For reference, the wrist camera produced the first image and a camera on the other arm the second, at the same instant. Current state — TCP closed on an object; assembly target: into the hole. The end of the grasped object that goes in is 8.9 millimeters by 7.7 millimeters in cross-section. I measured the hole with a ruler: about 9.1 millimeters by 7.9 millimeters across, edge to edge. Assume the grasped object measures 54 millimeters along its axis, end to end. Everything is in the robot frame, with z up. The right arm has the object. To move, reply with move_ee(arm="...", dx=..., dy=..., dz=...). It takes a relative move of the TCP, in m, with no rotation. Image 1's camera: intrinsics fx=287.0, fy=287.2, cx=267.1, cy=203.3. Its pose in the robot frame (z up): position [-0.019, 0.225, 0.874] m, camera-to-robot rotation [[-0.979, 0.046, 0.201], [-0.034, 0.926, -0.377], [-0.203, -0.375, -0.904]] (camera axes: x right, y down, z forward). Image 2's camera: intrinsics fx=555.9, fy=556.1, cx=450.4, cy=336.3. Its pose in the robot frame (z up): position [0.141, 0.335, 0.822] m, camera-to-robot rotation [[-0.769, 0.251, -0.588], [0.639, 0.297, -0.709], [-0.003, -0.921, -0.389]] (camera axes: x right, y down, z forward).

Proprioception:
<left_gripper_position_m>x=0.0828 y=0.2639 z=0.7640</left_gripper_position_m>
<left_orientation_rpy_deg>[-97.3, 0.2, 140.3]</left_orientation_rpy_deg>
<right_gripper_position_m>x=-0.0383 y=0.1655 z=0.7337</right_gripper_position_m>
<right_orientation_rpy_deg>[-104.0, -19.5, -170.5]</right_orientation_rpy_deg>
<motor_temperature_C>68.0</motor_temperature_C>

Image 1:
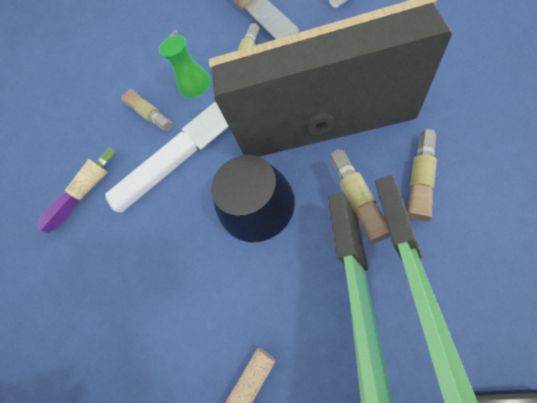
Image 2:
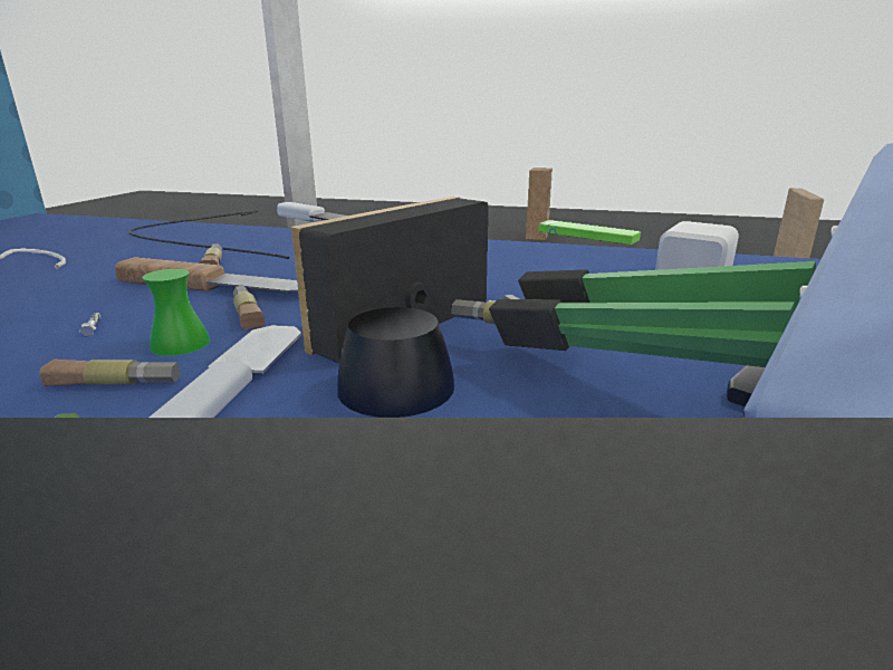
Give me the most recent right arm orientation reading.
[-104.0, -19.5, -170.5]
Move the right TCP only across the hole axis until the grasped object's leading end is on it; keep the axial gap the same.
move_ee(arm="right", dx=0.0043, dy=0.0008, dz=0.0024)
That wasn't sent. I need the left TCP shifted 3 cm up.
move_ee(arm="left", dx=0.0000, dy=0.0000, dz=0.0300)
